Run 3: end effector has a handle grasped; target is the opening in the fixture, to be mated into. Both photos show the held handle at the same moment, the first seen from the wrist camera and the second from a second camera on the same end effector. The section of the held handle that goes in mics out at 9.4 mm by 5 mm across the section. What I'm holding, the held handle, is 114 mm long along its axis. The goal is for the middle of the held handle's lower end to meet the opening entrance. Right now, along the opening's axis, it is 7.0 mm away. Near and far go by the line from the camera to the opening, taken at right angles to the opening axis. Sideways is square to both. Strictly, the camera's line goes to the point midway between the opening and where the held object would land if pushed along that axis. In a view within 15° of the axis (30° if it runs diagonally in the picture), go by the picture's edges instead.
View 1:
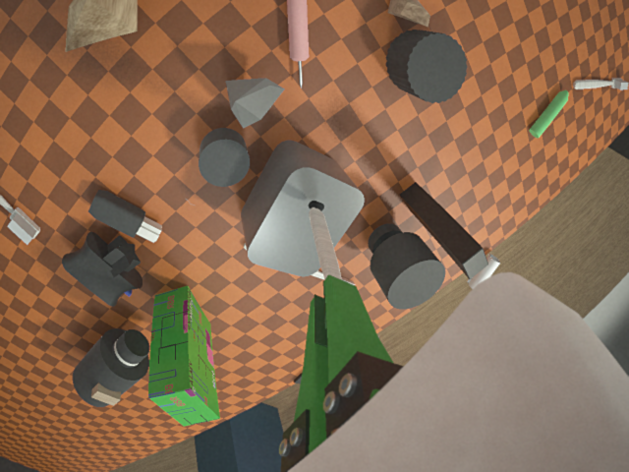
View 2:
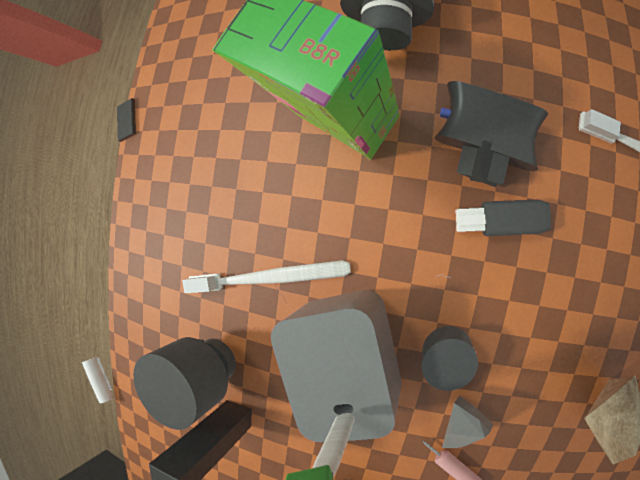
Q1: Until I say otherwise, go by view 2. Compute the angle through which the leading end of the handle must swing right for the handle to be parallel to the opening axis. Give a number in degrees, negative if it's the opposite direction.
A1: 1
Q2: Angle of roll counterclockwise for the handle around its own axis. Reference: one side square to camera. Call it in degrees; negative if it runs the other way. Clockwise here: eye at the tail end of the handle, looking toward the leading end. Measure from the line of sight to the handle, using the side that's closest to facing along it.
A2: 33
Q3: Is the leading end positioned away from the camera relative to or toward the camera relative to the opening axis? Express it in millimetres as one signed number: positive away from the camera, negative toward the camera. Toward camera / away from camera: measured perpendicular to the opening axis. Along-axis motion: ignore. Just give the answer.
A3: -1.7
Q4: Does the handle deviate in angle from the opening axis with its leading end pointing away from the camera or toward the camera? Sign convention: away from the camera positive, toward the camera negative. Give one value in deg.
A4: 7
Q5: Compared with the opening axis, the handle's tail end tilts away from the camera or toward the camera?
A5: toward
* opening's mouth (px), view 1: (316, 206)
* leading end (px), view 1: (315, 210)
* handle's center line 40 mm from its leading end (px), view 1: (327, 258)
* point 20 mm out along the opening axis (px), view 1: (326, 225)
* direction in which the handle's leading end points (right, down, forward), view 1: [-0.14, -0.63, 0.77]
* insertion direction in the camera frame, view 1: [-0.26, -0.58, 0.77]
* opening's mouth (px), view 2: (343, 409)
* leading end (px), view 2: (346, 415)
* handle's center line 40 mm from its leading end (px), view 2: (329, 458)
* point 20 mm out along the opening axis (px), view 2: (333, 430)
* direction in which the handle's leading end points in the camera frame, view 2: [0.24, 0.05, 0.97]
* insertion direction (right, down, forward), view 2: [0.30, -0.06, 0.95]
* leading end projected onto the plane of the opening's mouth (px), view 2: (349, 408)
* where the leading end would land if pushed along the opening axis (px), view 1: (312, 204)
